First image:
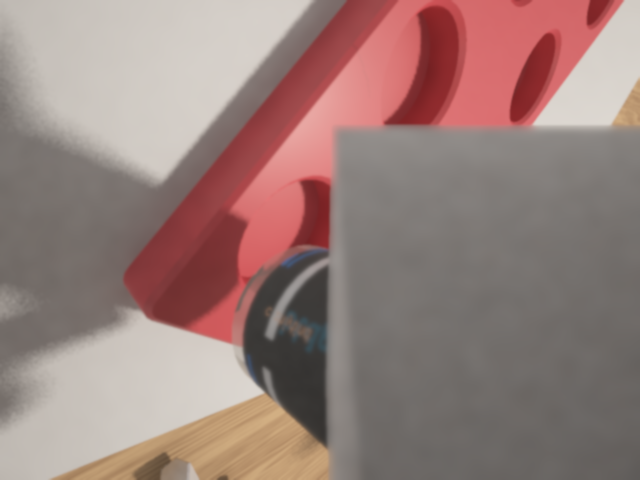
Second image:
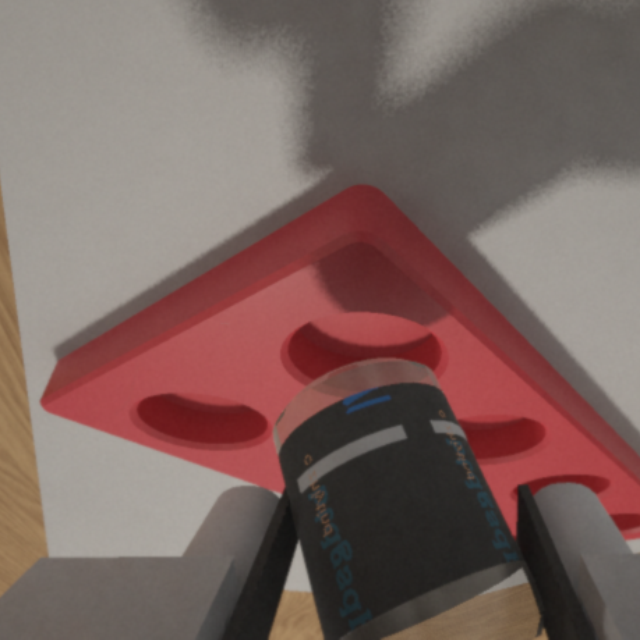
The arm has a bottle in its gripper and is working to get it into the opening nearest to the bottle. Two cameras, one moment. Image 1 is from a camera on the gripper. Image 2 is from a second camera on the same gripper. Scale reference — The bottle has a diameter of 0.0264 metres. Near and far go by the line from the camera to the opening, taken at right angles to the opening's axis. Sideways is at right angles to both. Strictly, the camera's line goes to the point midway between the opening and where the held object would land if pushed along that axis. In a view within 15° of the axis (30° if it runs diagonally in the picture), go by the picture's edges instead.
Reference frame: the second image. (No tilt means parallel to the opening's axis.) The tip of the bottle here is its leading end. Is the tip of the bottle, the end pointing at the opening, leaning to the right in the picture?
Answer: No

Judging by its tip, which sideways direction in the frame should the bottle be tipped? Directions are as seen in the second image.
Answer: Right

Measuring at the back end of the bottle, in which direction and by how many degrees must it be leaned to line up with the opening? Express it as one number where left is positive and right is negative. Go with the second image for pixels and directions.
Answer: +21°

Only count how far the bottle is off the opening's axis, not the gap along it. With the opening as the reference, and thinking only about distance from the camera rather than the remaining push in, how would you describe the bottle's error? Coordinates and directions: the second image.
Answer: Closer to the camera than the target

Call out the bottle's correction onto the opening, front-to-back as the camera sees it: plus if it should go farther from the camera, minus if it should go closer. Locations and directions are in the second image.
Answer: +13.8 mm

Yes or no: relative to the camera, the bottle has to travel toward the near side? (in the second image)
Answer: No

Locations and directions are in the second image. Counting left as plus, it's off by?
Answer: 1.5 mm

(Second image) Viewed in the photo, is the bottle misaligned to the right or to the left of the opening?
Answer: Left
